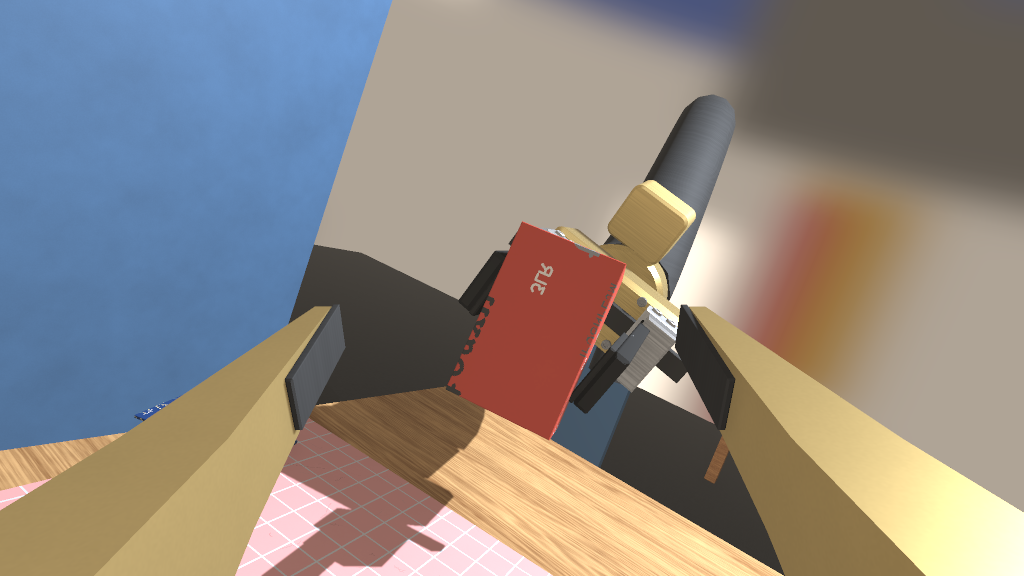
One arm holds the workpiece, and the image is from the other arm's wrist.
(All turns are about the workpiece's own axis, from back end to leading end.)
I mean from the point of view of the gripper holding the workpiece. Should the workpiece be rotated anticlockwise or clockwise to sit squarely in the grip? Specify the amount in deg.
Anticlockwise, 16°

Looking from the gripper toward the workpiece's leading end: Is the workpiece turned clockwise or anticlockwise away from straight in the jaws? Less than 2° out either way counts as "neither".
Clockwise

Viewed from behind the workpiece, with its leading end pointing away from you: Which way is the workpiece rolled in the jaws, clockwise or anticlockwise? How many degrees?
Clockwise, 16°

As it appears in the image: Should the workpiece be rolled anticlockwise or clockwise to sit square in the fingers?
Clockwise
